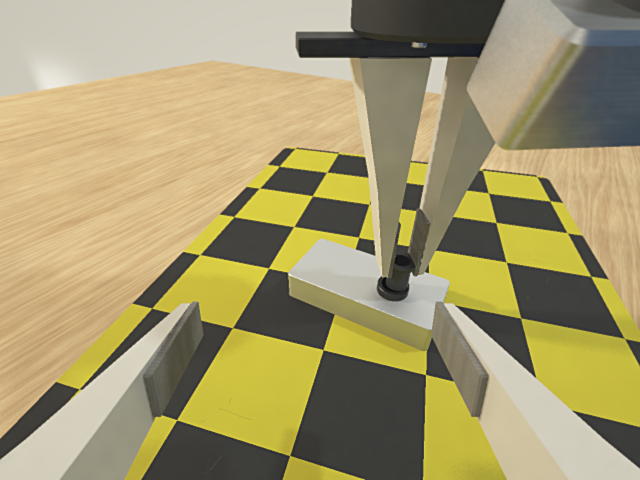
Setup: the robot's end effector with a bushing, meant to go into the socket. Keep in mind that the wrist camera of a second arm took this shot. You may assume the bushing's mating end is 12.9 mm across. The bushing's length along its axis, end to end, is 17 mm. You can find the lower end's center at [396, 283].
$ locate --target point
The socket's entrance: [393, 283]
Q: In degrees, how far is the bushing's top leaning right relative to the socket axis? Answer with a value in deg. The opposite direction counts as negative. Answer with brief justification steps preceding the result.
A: Lower end at [396, 283]
10 mm back along its center line: [399, 270]
If it were straight, that would be at [399, 270]
The difference has a component of 0.0 px left
At about 1.8 px/mm, that's 0.0 / 1.8 = 0.0 mm
Its top leans asin(0.0 / 10) = 0° that way
Answer: 0
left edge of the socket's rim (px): [381, 281]
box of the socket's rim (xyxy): [381, 275, 405, 292]
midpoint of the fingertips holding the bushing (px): [398, 269]
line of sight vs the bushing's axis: 48°
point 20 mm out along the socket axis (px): [398, 257]

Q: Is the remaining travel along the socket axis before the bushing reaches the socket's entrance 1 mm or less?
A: yes
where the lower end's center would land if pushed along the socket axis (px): [396, 283]
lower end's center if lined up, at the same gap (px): [393, 283]
